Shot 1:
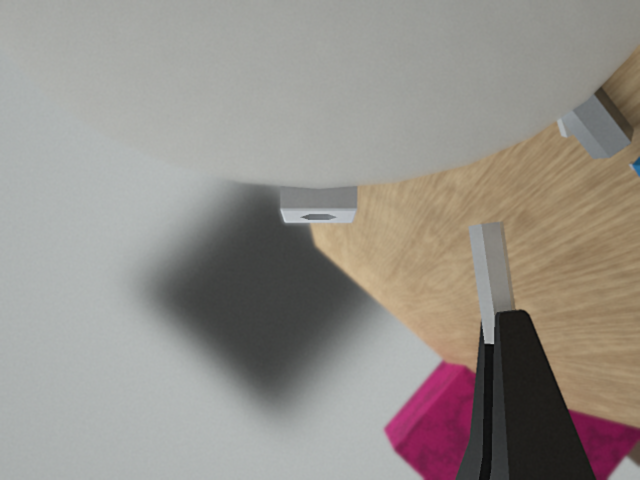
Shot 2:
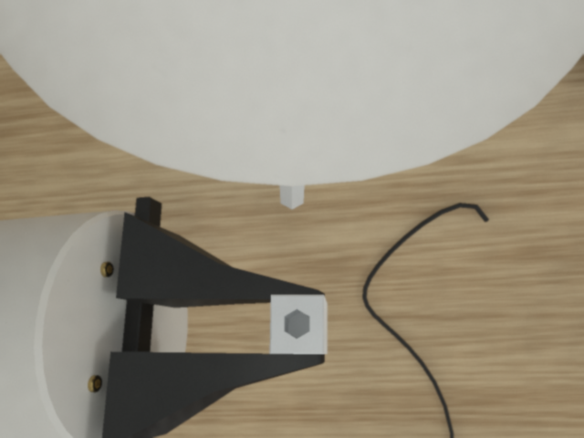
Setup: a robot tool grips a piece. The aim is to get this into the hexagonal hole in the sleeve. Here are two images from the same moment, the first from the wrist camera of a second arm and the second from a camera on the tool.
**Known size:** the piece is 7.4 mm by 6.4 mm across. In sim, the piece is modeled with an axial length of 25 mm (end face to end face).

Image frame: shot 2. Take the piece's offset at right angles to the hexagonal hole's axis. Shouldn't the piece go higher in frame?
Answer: No
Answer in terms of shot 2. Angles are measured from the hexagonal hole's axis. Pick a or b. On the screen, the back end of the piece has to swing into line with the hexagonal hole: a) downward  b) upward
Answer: a
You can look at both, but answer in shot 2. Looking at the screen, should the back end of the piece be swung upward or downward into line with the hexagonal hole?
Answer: downward
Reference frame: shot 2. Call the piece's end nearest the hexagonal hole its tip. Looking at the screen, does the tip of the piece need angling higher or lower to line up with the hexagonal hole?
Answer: Higher
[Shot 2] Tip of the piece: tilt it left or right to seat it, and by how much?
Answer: Right by 5.8°
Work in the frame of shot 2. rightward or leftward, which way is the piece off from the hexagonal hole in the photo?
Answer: leftward
